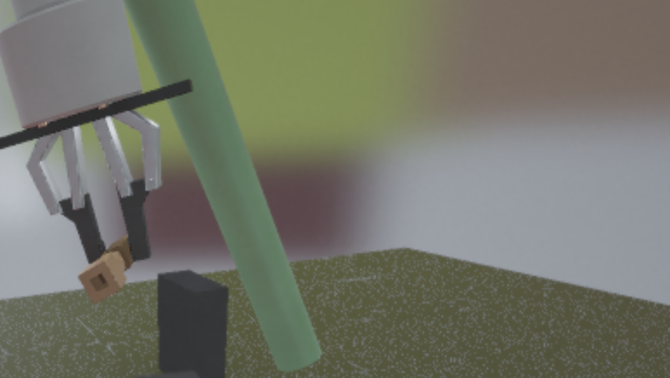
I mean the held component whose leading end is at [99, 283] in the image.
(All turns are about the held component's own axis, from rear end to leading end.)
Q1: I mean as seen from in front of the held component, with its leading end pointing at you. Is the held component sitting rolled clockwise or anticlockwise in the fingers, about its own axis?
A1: anticlockwise
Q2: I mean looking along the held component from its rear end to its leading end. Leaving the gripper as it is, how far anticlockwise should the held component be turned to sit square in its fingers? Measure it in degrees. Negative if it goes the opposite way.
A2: 16
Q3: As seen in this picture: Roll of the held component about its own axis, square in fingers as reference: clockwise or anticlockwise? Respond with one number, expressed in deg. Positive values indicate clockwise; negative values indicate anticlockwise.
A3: -16
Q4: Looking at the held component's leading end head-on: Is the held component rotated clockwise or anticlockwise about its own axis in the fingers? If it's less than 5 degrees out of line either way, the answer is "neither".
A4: anticlockwise
